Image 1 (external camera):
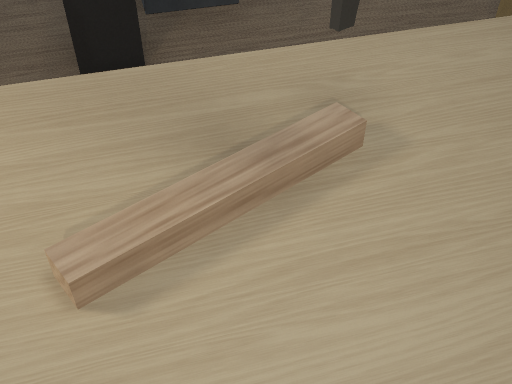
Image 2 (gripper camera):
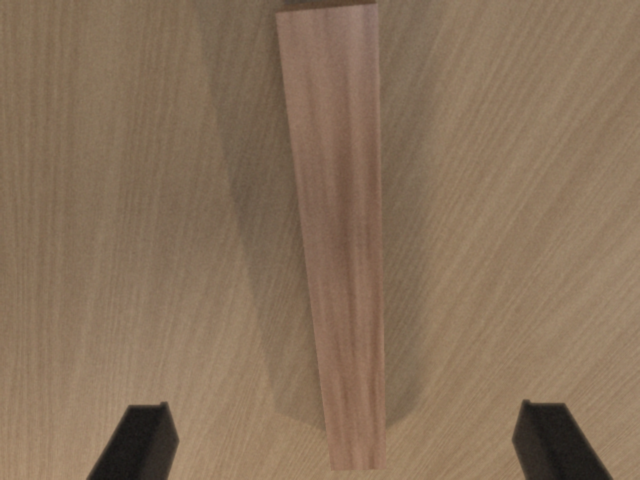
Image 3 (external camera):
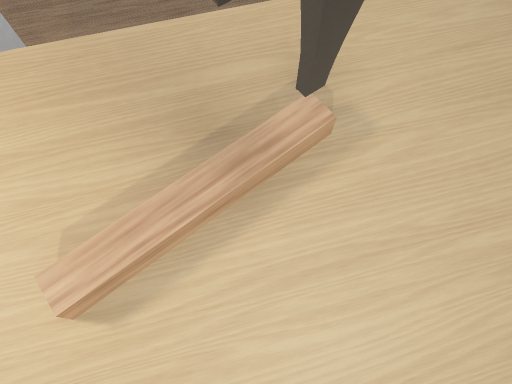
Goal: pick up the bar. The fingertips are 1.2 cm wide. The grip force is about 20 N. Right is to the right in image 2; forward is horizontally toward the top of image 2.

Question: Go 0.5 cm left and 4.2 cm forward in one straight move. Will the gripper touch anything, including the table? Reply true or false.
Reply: false
